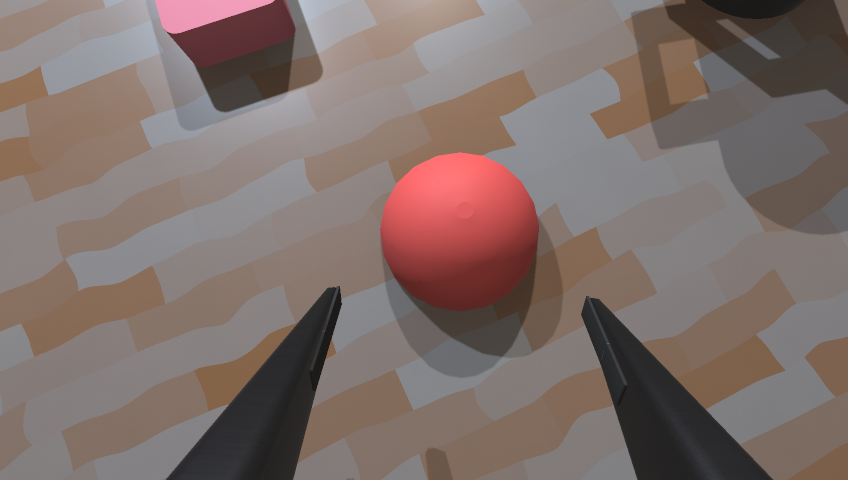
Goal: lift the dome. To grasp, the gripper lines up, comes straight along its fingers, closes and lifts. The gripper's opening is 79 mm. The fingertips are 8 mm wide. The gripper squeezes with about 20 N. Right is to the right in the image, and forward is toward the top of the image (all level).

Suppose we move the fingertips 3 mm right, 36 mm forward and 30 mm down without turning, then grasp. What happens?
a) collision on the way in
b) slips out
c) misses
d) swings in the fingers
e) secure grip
e

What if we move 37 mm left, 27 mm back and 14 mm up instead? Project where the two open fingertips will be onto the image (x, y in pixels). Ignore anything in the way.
(195, 387) and (475, 400)

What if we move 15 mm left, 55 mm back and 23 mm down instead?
(304, 455) and (529, 466)
